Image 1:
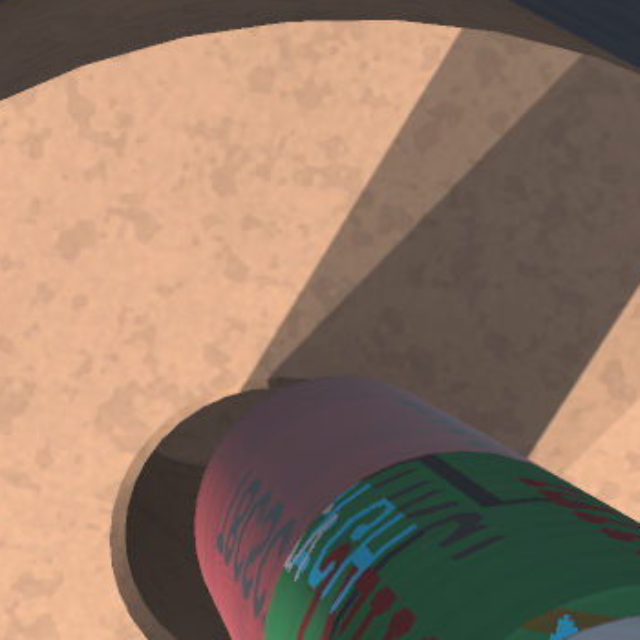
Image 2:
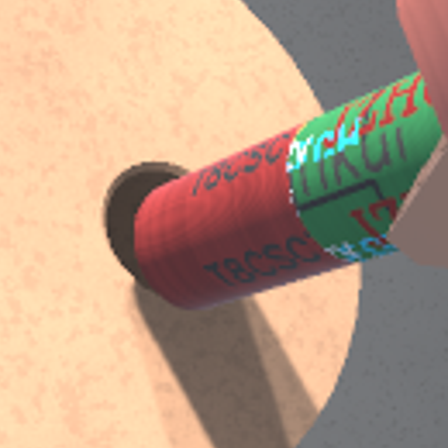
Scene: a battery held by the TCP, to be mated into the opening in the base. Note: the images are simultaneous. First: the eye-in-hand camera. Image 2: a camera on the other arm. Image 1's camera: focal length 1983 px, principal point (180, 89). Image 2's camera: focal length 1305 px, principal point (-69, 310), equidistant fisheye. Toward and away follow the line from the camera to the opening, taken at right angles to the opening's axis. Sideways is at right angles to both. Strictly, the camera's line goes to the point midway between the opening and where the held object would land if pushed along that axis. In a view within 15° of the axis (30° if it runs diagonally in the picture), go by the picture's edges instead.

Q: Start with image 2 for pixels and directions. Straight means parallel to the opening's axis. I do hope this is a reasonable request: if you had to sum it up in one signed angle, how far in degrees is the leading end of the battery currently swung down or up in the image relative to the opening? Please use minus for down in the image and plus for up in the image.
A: +11.4°

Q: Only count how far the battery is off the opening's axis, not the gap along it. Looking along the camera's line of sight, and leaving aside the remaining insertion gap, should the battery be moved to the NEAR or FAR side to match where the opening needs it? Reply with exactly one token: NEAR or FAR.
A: FAR

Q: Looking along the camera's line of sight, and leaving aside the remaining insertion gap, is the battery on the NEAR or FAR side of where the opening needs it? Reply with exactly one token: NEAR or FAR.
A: NEAR

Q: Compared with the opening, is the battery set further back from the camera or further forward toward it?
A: Further forward

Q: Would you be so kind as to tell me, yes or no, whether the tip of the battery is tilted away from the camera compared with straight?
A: No

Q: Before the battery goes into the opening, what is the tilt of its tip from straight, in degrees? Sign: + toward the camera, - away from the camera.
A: +3.6°

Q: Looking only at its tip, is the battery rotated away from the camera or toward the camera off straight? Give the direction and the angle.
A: Toward the camera, 3.6°

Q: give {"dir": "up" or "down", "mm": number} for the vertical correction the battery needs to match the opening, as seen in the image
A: {"dir": "up", "mm": 4.0}

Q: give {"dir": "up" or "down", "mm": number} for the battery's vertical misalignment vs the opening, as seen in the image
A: {"dir": "down", "mm": 4.0}

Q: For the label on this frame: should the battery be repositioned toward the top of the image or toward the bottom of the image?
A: Top
